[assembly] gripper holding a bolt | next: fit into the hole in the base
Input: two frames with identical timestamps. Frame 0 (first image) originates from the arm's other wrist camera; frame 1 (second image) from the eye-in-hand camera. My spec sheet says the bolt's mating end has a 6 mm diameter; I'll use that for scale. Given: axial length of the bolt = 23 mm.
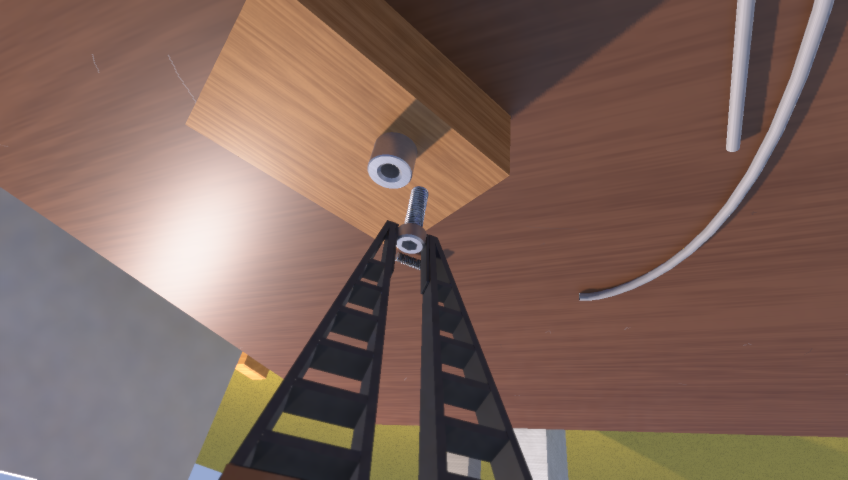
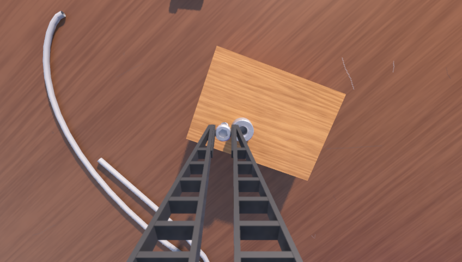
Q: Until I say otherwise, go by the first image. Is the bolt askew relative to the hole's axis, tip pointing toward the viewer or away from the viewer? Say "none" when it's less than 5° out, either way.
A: none

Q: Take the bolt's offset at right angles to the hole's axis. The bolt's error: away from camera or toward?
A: Away from the camera.

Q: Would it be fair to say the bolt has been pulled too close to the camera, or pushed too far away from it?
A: pushed
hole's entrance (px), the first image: x=389, y=173
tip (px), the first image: x=420, y=191
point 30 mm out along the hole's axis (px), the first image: x=370, y=244
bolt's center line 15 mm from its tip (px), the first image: x=413, y=225
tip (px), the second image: x=224, y=126
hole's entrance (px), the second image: x=242, y=131
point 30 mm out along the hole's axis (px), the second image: x=245, y=141
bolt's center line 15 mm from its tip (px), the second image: x=223, y=130
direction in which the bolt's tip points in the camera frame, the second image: [0.00, -0.19, 0.98]
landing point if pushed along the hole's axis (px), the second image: x=224, y=126
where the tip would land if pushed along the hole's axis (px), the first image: x=420, y=191
